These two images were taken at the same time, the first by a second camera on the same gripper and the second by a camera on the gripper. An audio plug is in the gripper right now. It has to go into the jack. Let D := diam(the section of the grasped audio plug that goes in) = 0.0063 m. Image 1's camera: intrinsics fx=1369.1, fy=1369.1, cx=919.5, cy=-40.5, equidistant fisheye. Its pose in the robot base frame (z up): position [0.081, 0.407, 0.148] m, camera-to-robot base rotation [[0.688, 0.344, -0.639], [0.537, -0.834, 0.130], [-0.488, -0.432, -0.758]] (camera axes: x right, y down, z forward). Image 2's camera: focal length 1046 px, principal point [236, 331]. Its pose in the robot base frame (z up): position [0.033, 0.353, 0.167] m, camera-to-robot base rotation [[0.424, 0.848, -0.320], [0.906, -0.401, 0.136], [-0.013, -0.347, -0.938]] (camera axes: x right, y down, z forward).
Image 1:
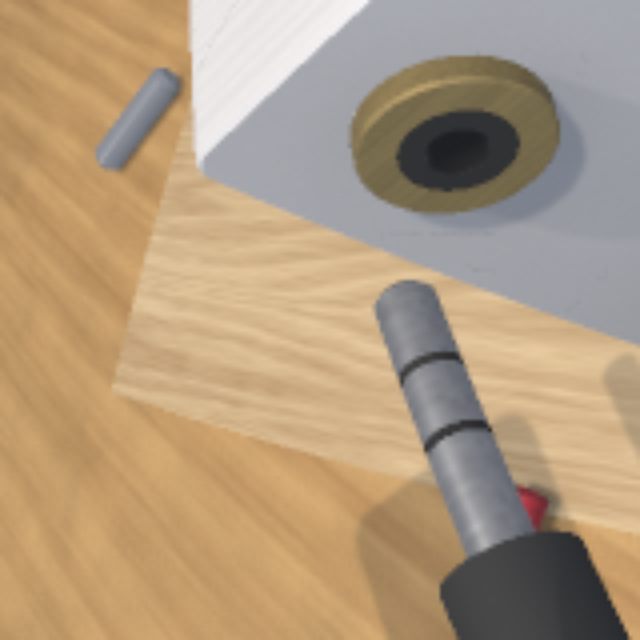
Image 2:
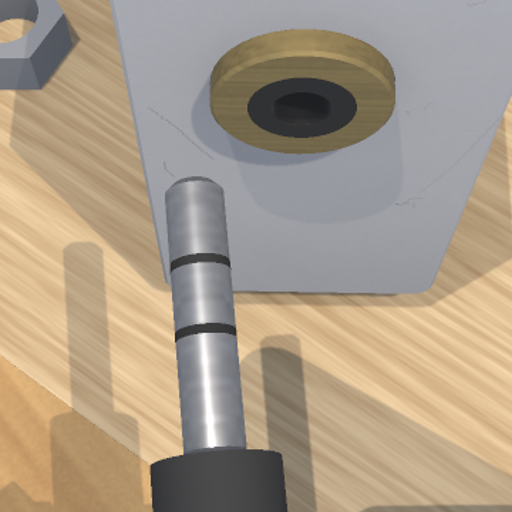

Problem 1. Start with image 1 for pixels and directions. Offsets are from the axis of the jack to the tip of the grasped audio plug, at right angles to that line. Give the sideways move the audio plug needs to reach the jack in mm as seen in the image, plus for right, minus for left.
+8 mm
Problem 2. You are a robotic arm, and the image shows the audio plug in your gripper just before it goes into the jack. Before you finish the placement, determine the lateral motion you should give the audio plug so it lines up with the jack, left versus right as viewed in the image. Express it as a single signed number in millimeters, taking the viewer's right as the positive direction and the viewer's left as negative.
+8 mm
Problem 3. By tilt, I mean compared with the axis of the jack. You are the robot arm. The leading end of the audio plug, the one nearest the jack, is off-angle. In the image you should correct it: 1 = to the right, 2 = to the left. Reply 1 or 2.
1
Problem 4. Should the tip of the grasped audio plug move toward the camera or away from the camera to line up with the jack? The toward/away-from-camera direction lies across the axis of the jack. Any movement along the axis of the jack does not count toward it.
toward
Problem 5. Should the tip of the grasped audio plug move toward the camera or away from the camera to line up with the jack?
toward
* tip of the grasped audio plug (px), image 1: [402, 294]
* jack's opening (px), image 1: [458, 151]
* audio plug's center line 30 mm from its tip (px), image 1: [512, 570]
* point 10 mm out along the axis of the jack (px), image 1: [477, 236]
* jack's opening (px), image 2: [301, 108]
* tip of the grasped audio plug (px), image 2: [193, 185]
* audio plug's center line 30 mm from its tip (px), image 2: [216, 461]
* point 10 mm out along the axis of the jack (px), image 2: [301, 190]
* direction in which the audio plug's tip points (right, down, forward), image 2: [-0.09, -0.96, 0.27]
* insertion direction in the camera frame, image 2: [0.03, -0.94, 0.35]
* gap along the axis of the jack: 9 mm
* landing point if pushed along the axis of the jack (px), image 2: [196, 111]
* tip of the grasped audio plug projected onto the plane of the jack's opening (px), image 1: [388, 217]
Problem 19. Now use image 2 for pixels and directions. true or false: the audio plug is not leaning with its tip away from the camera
true
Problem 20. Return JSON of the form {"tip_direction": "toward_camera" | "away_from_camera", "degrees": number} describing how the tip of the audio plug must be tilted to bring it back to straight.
{"tip_direction": "away_from_camera", "degrees": 4.3}
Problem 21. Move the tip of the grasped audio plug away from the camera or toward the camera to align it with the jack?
toward
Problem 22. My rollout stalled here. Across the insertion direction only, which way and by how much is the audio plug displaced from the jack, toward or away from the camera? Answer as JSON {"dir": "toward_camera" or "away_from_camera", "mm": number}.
{"dir": "away_from_camera", "mm": 1}
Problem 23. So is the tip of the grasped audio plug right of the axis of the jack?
no
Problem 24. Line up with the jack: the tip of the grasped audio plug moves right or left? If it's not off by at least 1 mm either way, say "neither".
right
